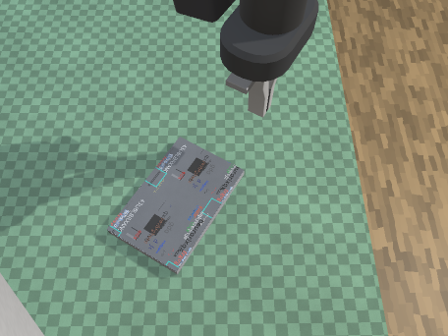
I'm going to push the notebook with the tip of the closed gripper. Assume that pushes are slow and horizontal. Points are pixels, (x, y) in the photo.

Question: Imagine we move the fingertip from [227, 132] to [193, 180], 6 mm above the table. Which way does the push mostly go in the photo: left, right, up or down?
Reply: down

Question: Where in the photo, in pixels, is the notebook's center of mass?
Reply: [178, 200]

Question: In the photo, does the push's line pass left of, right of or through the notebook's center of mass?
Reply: Through it

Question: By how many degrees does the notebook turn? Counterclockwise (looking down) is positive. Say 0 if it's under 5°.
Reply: 0
